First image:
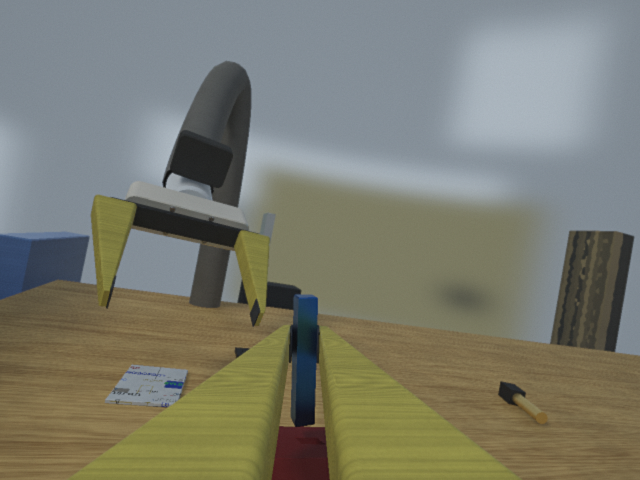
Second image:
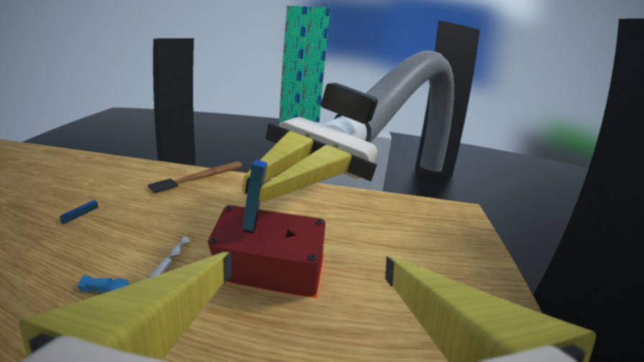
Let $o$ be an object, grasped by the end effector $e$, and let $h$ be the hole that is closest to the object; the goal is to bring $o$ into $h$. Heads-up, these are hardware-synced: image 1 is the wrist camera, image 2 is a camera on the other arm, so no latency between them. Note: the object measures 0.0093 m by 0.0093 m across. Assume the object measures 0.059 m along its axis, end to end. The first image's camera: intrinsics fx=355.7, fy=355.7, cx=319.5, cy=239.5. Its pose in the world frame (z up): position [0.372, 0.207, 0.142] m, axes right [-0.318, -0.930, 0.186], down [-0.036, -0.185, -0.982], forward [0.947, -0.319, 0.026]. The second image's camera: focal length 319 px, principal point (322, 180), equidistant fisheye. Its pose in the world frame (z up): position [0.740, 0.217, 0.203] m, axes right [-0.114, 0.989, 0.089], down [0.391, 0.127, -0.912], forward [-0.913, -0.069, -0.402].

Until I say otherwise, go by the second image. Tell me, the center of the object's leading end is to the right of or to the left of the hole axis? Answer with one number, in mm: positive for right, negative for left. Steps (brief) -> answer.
Tip at (249, 227), hole at (249, 227)
Gap along the axis ≈ 6.6 mm
Pushed straight in, it lands at (250, 232)
Its miss has a component of 0.1 px right
Scale that way ≈ 1.18 px/mm
Offset = 0.1 / 1.18 = 0.1 mm
=> +0.1

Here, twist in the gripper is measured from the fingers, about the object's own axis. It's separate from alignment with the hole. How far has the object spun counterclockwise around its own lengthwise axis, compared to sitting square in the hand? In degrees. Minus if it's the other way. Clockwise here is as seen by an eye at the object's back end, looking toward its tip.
+15

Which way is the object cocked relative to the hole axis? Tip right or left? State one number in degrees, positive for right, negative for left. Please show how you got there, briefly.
Tip at (249, 227)
50 mm back along its center line: (258, 173)
If it were straight, that would be at (242, 180)
The difference has a component of 16.4 px right
At about 1.37 px/mm, that's 16.4 / 1.37 = 12.0 mm
Its back end leans asin(12.0 / 50) = 14° that way, so its tip points left
=> -14

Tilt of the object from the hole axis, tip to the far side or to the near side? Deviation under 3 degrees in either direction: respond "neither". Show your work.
If it were straight, the object would be seen about 43° from end-on
It's seen about 53° from end-on
Its back end leans 53 - 43 = 10° to the far side, so its tip points to the near side
=> near side

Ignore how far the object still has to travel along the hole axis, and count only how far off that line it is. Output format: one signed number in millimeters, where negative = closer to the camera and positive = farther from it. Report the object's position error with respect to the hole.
-6.0
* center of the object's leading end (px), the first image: (302, 421)
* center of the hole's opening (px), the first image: (309, 440)
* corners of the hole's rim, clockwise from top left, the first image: (295, 437), (316, 437), (325, 444), (302, 444)
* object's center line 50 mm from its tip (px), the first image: (305, 315)
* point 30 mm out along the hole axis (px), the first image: (316, 370)
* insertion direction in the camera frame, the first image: [-0.09, 0.96, -0.28]
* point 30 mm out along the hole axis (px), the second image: (245, 201)
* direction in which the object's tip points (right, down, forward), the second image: [-0.24, 0.87, 0.43]
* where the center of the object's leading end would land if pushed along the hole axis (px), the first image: (300, 437)

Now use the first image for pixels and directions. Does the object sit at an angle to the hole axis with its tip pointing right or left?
right

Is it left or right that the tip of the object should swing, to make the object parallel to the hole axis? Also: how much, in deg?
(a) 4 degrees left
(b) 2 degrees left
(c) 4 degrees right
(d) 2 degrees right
a
